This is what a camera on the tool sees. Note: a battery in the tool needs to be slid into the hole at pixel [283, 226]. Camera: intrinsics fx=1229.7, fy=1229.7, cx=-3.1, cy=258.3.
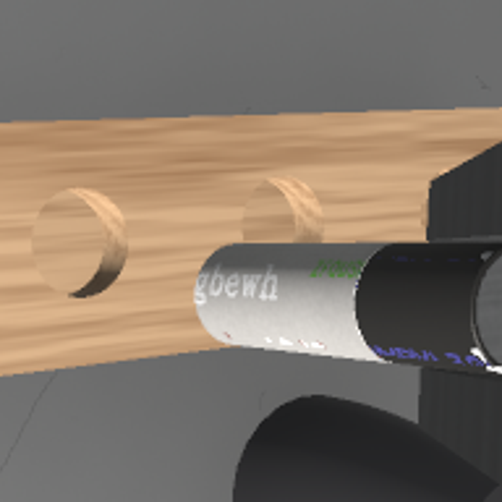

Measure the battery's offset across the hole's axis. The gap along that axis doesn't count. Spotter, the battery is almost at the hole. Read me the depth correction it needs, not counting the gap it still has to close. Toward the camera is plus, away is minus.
-16.8 mm

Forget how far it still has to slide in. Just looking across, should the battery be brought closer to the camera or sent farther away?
farther away

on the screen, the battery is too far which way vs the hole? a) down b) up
a

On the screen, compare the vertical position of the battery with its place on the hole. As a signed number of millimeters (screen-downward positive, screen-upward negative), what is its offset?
+10.0 mm
